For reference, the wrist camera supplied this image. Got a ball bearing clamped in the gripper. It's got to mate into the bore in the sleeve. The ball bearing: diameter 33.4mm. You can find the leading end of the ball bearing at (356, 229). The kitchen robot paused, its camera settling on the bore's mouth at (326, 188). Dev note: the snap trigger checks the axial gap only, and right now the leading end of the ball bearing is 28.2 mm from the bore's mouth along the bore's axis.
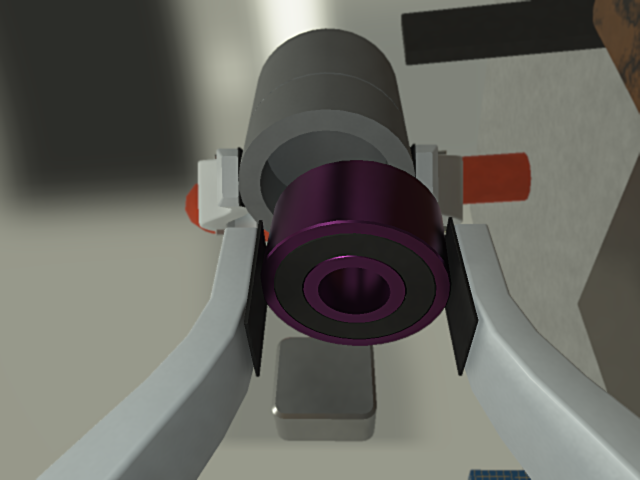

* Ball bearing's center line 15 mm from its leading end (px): (354, 287)
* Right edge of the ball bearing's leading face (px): (442, 231)
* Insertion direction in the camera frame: [0.01, -0.70, 0.72]
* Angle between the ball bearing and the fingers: 4 deg
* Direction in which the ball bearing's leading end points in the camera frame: [0.08, -0.69, 0.71]
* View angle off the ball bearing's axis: 43 deg
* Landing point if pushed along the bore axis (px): (352, 148)
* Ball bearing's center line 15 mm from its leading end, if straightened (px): (359, 287)

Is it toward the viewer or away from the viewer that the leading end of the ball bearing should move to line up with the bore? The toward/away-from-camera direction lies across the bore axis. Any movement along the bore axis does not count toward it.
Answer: Away

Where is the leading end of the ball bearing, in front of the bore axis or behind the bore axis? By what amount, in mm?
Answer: In front, 11.7 mm

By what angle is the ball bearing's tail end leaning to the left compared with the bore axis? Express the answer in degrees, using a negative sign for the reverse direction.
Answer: 4

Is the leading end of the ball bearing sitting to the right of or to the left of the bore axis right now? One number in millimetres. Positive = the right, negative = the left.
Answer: 6.5

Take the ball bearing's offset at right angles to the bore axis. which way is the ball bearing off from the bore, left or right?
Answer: right
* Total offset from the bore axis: 13.3 mm
